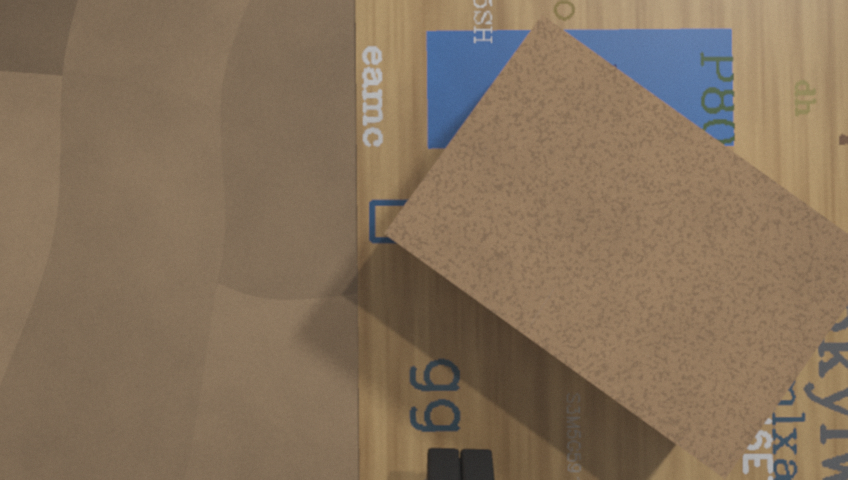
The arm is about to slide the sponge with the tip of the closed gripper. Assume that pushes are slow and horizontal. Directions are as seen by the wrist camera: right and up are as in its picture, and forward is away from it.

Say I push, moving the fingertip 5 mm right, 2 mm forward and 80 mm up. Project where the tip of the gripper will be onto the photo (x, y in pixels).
[480, 128]

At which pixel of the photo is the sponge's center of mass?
[614, 246]

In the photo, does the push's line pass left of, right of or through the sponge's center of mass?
Left of it

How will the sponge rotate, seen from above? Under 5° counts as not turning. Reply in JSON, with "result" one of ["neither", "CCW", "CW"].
{"result": "CW"}
